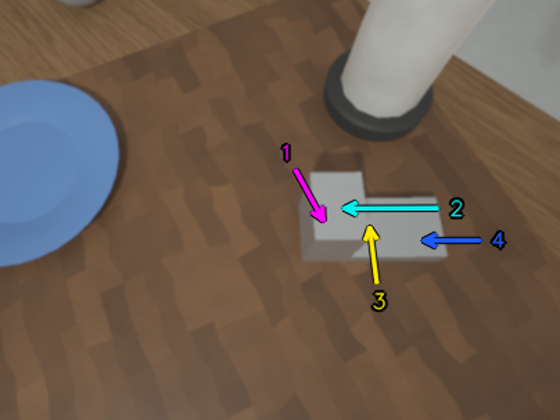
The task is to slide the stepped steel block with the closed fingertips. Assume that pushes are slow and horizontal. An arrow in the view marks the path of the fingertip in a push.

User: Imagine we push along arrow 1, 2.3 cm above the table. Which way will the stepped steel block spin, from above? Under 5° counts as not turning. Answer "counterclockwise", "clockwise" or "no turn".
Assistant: counterclockwise
